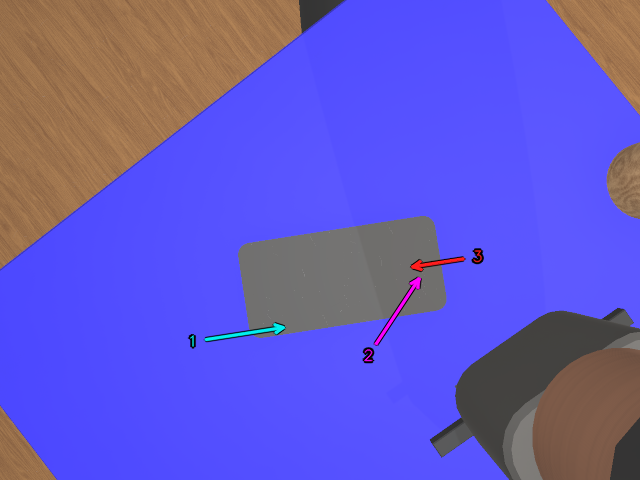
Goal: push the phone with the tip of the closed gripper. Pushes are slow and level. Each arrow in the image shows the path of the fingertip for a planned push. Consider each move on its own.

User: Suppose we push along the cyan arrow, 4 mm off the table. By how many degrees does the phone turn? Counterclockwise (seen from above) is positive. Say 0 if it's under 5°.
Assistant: 8

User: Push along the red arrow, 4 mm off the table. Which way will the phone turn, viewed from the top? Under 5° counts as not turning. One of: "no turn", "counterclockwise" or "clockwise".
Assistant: no turn
